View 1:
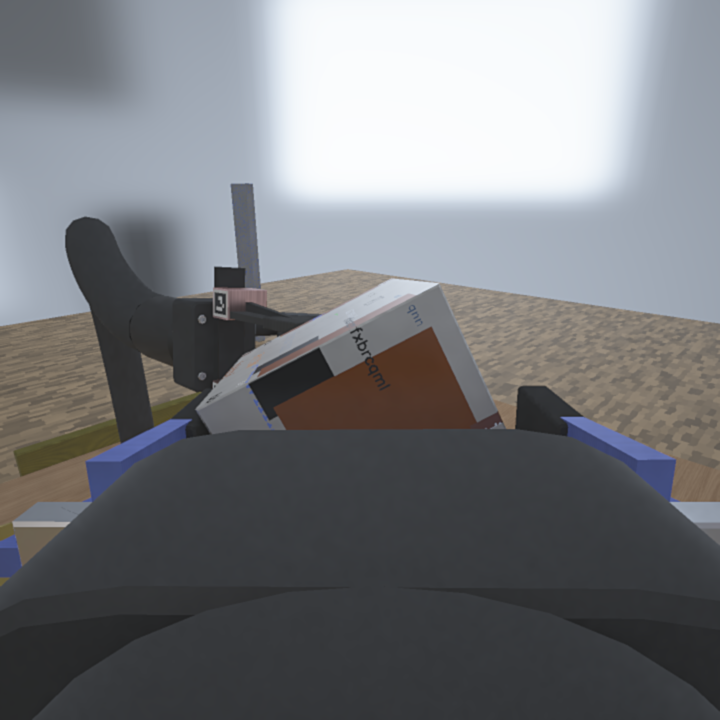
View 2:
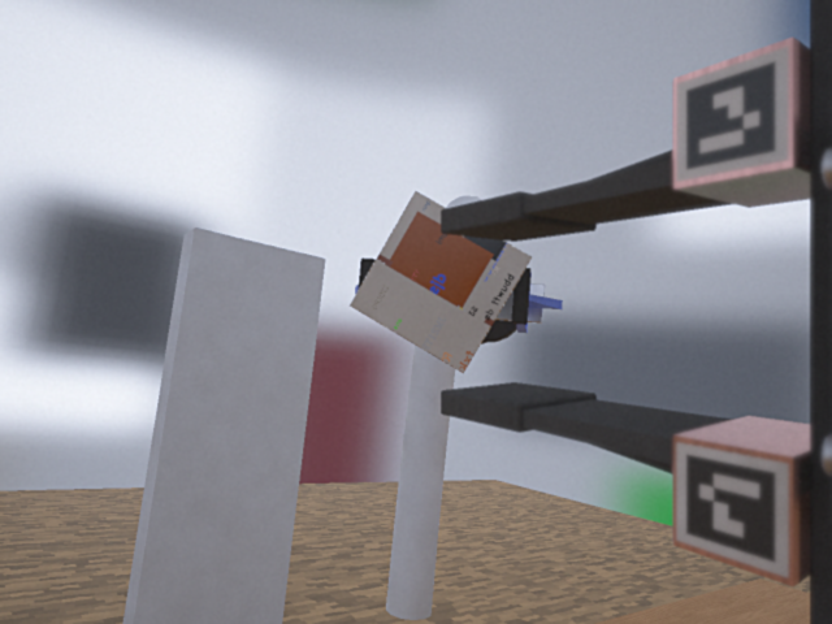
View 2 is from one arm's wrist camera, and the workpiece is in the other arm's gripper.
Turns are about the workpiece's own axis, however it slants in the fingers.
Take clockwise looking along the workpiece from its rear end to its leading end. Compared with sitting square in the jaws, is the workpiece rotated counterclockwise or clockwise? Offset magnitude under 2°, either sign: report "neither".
Counterclockwise

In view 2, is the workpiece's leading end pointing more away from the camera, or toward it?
Toward
